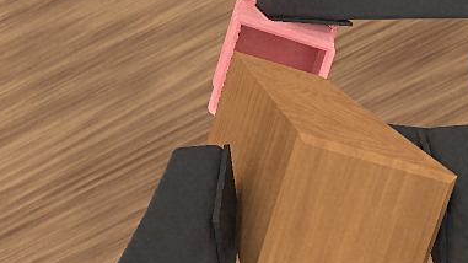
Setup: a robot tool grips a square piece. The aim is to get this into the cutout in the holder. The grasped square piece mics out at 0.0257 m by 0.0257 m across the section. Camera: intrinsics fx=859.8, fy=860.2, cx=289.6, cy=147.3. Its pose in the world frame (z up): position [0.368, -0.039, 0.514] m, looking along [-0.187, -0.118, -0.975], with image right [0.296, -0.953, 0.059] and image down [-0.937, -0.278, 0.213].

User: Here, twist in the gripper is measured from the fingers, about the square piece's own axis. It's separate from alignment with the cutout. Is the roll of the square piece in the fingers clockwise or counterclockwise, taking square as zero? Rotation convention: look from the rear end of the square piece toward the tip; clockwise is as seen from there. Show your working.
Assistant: Across its tip, its midline runs from [252, 148] to [277, 67]
Square in the fingers, that would run from [268, 149] to [260, 66]
So it's rolled about 22° clockwise
So: Clockwise

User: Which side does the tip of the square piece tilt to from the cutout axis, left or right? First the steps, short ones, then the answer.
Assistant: Tip at [264, 108]
50 mm back along its center line: [292, 147]
If it were straight, that would be at [255, 171]
The difference has a component of 36.8 px right
At about 4.56 px/mm, that's 36.8 / 4.56 = 8.1 mm
Its rear end leans asin(8.1 / 50) = 9° that way, so its tip points left
So: Left

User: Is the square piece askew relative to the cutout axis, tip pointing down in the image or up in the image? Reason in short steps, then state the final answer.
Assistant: Tip at [264, 108]
50 mm back along its center line: [292, 147]
If it were straight, that would be at [255, 171]
The difference has a component of 22.7 px up in the image
At about 4.3 px/mm, that's 22.7 / 4.3 = 5.3 mm
Its rear end leans asin(5.3 / 50) = 6° that way, so its tip points down in the image
So: Down

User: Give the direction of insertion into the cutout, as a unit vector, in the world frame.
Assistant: [0.13, -0.03, -0.99]

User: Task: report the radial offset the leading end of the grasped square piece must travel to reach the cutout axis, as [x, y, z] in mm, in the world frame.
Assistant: [3.1, -0.1, 0.4]

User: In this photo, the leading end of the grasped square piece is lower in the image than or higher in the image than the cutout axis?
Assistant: Lower

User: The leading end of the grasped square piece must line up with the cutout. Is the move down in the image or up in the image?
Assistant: Up
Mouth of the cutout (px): [270, 79]
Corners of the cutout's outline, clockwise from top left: [241, 24], [326, 51], [299, 132], [216, 107]
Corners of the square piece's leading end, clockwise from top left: [236, 55], [317, 79], [292, 158], [212, 137]
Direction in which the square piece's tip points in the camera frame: [-0.15, -0.22, 0.96]
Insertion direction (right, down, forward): [0.01, -0.32, 0.95]

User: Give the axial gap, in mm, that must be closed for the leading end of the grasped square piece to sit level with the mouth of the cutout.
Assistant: Unclear from nearly end-on: about 8 to 34 mm. A side view would settle it.
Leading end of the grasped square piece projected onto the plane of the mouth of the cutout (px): [267, 89]
